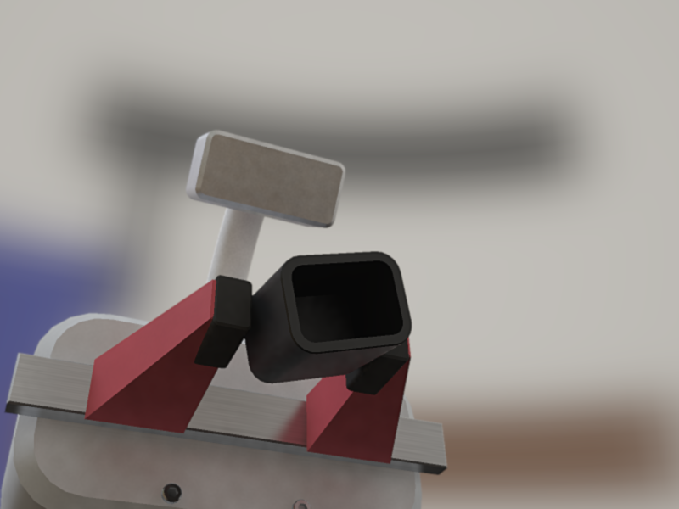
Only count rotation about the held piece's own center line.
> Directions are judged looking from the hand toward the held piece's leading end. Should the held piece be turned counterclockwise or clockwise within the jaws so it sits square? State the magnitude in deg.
Counterclockwise, 16°
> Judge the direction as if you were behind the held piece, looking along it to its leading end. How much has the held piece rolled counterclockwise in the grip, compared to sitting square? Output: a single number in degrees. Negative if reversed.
-16
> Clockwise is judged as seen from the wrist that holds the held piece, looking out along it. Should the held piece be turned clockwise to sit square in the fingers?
No
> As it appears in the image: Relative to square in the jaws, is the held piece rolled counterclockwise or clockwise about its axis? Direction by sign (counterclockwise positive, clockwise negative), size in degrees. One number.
16
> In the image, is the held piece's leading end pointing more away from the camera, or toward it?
Toward
